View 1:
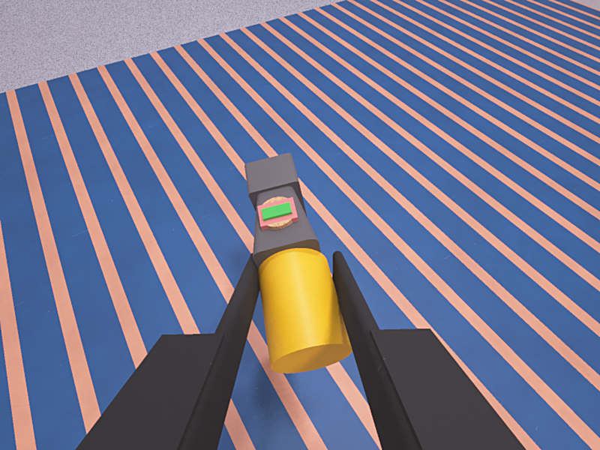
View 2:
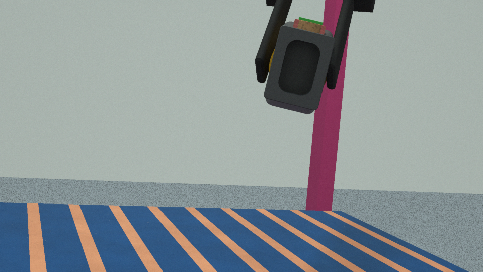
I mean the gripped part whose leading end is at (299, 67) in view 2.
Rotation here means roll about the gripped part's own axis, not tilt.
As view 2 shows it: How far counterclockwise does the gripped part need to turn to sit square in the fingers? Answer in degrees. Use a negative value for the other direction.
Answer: 9
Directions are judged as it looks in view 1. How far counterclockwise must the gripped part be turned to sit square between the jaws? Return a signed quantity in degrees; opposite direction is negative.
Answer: -9
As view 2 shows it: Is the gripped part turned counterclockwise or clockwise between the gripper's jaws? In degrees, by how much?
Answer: 9° clockwise
